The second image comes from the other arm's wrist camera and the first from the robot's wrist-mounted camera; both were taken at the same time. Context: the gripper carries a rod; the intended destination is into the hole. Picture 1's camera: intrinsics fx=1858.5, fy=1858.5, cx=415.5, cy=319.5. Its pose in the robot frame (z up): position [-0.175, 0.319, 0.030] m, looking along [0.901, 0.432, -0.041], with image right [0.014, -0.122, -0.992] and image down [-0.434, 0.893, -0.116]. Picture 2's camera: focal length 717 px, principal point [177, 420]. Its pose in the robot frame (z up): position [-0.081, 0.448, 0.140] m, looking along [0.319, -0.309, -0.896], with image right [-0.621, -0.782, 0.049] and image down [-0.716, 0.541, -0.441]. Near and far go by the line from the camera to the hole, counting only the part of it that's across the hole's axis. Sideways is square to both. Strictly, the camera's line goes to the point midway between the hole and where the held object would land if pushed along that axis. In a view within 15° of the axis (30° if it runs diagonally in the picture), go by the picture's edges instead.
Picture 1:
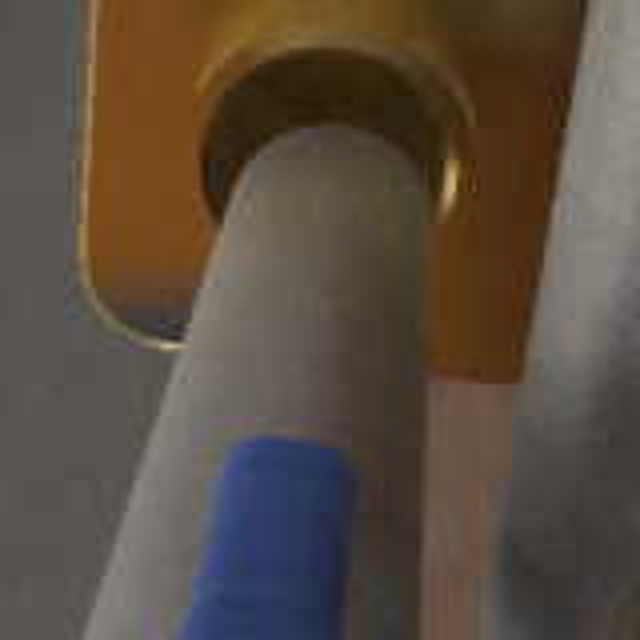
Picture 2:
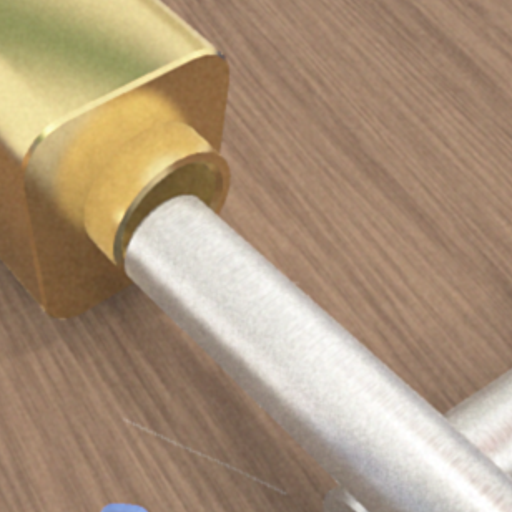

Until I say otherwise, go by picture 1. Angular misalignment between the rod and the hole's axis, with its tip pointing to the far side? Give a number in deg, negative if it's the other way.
+2

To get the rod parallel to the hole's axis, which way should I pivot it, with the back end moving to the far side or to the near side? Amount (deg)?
far side, 2 degrees

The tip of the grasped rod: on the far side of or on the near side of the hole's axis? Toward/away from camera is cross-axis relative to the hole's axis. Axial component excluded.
far side

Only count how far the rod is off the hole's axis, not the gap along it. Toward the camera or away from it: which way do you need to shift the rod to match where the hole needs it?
Toward

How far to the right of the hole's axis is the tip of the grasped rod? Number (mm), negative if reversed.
+1.1
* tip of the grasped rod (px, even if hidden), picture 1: [332, 219]
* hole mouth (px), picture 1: [328, 171]
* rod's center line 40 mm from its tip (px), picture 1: [299, 400]
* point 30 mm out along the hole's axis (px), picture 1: [307, 304]
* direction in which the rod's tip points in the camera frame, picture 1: [0.02, -0.40, 0.92]
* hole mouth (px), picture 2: [173, 217]
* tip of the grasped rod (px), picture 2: [161, 236]
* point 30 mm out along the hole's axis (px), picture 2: [276, 321]
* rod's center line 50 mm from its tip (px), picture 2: [351, 414]
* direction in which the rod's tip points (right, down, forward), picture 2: [-0.65, -0.69, 0.32]
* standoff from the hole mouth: 1.7 mm
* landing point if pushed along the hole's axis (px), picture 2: [155, 230]
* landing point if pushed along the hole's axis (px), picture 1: [333, 212]
